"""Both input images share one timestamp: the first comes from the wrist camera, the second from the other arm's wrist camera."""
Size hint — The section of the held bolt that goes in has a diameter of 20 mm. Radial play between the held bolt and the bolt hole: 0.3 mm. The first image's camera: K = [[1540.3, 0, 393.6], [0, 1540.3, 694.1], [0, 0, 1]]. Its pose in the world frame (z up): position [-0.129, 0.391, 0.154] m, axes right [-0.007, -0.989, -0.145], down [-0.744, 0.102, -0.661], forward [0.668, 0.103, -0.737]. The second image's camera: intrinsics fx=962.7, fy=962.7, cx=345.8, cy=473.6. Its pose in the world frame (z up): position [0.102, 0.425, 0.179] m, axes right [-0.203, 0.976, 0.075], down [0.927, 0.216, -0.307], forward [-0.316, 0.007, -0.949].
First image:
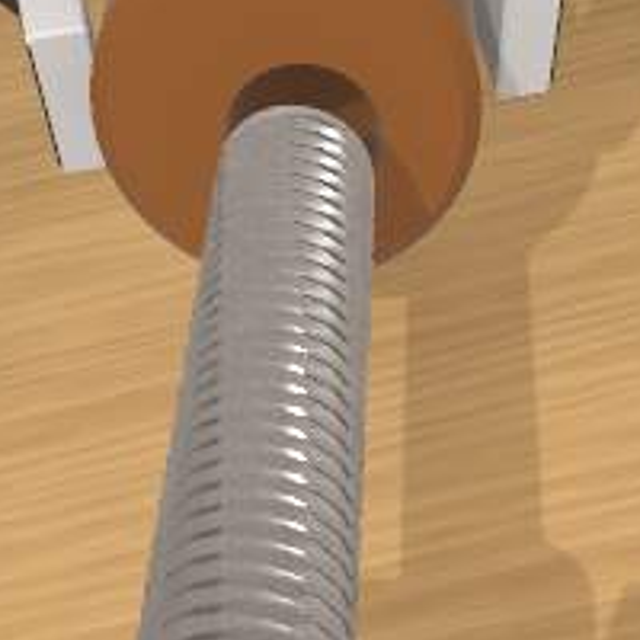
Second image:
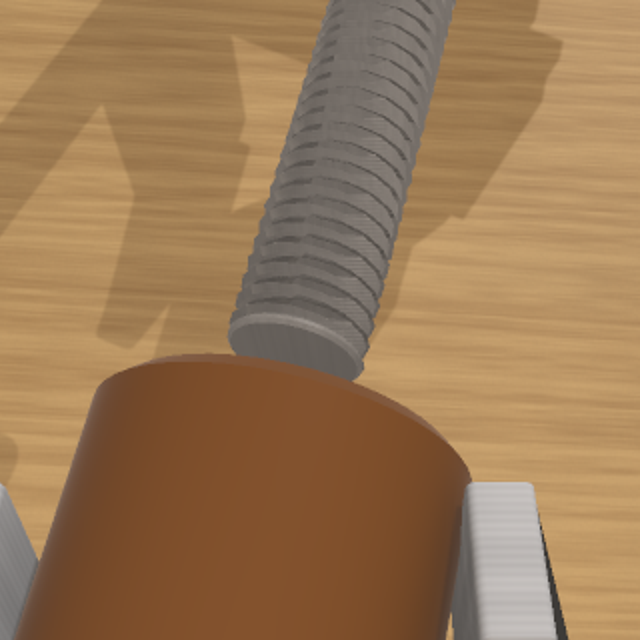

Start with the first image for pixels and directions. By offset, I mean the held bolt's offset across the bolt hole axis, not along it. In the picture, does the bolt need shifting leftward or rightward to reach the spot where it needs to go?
It needs shifting rightward.
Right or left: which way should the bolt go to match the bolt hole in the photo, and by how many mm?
Right, 0.7 mm
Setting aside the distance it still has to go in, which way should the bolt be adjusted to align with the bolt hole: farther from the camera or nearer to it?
Farther
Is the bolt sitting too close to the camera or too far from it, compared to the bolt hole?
Too close
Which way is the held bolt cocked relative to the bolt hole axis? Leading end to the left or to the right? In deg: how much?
1.5° right
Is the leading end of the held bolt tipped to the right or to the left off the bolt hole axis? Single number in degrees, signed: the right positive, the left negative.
1.5
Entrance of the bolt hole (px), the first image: (303, 139)
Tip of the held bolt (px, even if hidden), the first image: (296, 175)
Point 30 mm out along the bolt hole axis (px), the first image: (297, 275)
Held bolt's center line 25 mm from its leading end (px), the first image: (283, 294)
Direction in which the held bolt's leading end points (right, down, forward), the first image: [0.01, -0.76, 0.65]
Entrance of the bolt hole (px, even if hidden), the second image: (272, 441)
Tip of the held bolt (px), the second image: (293, 357)
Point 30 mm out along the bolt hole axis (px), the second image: (318, 256)
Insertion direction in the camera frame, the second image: [-0.20, 0.92, -0.34]
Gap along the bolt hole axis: 12.1 mm
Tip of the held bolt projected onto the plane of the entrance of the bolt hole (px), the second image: (273, 436)
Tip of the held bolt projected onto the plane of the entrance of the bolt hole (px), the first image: (299, 124)
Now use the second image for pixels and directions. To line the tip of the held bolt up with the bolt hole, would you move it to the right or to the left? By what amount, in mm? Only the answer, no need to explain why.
0.0 mm
